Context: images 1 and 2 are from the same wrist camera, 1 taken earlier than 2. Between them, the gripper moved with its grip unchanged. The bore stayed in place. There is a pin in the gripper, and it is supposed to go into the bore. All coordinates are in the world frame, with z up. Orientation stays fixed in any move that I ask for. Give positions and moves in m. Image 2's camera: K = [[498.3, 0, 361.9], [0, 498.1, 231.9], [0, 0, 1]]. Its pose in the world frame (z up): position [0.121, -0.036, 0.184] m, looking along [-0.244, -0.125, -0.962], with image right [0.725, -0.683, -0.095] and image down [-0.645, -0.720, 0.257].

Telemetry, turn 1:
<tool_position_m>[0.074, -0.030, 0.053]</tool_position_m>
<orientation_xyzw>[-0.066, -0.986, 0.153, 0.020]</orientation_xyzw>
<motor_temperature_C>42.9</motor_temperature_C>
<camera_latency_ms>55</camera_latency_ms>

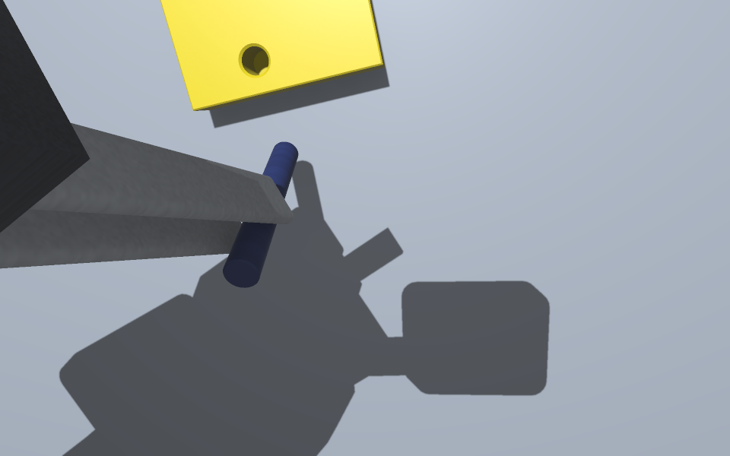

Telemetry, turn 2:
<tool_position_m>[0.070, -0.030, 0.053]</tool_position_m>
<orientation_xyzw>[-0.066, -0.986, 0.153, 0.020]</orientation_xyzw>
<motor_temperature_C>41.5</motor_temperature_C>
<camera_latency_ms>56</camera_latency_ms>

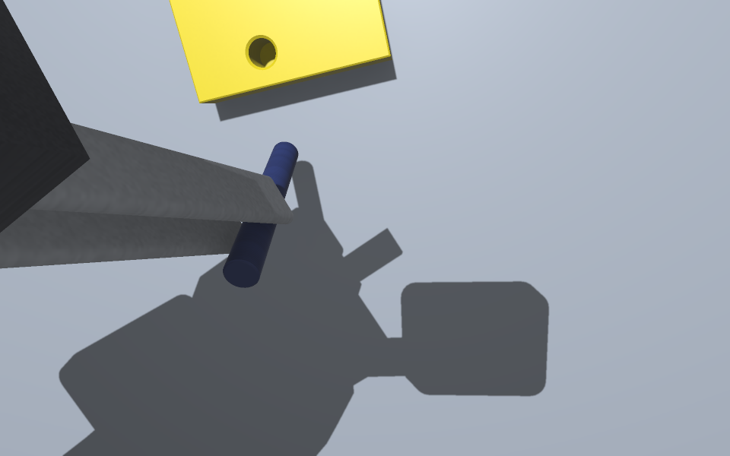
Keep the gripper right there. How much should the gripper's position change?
[0.000, 0.000, 0.000]

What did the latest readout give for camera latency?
56 ms

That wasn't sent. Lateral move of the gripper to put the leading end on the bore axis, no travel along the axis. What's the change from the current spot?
[0.017, 0.028, 0.000]

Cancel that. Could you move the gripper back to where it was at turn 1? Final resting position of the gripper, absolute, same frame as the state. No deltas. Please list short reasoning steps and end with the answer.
Now at [0.070, -0.030, 0.053]
Move by [0.004, 0.000, 0.000]
x: 0.070 + 0.004 = 0.074
y: -0.030 + 0.000 = -0.030
z: 0.053 + 0.000 = 0.053
Answer: [0.074, -0.030, 0.053]
